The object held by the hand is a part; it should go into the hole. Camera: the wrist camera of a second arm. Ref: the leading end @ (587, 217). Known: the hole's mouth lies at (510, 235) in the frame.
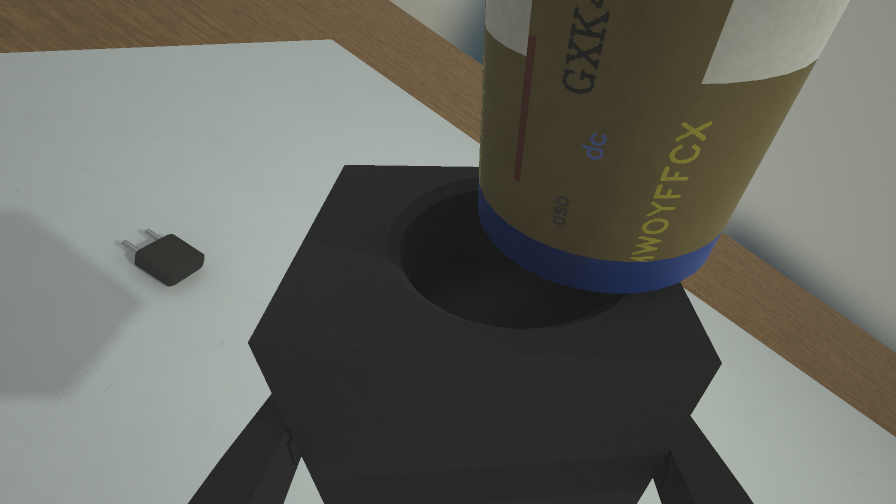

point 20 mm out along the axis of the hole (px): (519, 128)
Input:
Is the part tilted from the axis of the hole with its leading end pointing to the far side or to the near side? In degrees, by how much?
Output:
far side, 5°
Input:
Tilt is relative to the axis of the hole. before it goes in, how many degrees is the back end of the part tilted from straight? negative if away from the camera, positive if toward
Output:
+5°
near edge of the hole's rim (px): (489, 316)
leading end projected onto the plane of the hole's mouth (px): (584, 231)
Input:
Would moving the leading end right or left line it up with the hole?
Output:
left
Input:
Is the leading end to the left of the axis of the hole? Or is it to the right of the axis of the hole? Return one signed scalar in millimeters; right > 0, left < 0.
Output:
+12.8
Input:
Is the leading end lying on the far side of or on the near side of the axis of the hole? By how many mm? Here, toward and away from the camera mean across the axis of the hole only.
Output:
far side, 4.4 mm
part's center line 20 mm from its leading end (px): (616, 109)
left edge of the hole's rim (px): (405, 221)
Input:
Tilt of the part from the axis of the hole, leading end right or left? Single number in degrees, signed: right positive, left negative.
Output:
-1
